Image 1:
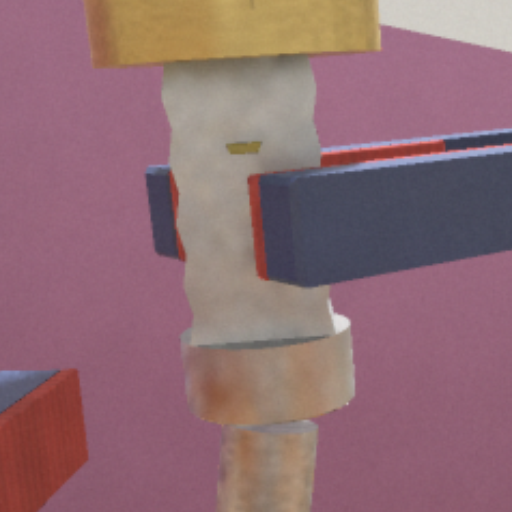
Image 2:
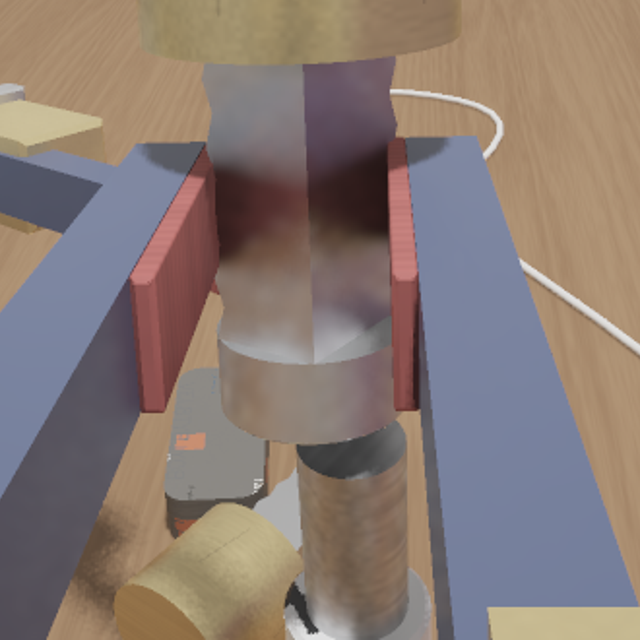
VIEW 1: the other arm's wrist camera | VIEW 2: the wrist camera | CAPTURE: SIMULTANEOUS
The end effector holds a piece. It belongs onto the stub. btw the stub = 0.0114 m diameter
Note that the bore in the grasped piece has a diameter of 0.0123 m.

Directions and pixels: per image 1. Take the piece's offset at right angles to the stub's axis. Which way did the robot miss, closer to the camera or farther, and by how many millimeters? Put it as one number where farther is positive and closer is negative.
-4.2 mm

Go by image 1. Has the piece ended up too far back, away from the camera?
No

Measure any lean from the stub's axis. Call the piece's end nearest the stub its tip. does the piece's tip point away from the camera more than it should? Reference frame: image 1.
yes

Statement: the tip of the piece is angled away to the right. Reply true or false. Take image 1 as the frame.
true

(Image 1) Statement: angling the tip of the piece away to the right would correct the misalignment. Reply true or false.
false

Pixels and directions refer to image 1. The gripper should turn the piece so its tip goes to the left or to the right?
So the tip goes to the left.
